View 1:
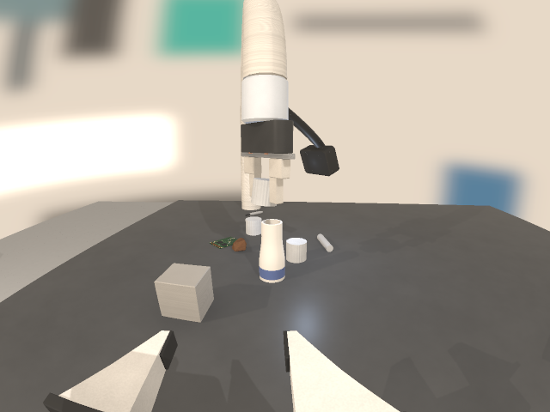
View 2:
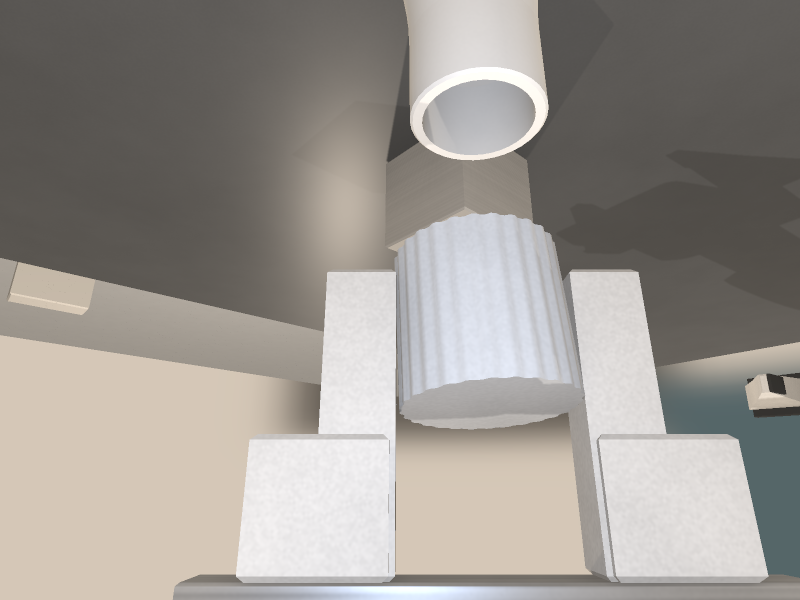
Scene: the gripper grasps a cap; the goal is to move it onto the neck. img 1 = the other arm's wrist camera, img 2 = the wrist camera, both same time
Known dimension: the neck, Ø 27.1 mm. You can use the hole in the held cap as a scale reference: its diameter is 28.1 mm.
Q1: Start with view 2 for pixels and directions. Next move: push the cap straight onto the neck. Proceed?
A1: No. Tilt the cap's tail end 3° left and 6° to the far side, pivoting on its leading end. Move the cap 3 mm right and 11 mm to the near side. Then push it straight on.
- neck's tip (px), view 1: (271, 221)
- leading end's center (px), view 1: (263, 203)
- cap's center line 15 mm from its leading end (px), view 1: (265, 191)
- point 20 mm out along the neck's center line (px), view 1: (271, 206)
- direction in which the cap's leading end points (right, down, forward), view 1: [-0.11, 0.98, 0.19]
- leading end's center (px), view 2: (473, 260)
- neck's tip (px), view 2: (478, 121)
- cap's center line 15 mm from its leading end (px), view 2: (481, 328)
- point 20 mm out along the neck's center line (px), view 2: (483, 209)
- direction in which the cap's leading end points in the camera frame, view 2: [-0.03, -0.88, 0.46]
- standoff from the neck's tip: 25 mm
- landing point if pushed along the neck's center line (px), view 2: (468, 156)
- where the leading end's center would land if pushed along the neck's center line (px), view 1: (264, 223)
